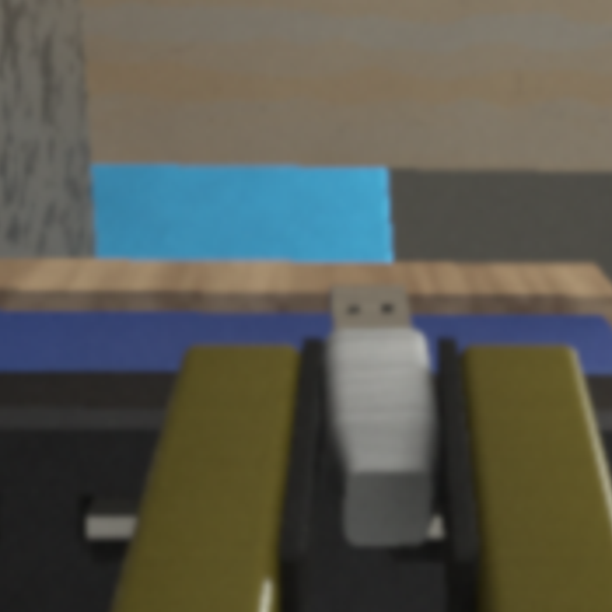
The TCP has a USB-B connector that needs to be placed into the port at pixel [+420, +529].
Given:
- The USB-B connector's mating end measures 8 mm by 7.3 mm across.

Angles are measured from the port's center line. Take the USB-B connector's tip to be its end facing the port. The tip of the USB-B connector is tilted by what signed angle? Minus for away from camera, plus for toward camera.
+13°
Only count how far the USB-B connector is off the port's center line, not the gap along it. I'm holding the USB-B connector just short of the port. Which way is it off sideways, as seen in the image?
Left.
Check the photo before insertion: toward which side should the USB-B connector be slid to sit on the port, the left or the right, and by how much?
The right, 1.3 mm
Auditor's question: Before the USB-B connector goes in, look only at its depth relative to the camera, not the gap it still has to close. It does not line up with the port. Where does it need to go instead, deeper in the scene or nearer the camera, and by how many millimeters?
Deeper in the scene, 25.4 mm
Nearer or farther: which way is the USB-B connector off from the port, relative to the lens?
Nearer
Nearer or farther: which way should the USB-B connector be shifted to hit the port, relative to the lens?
Farther
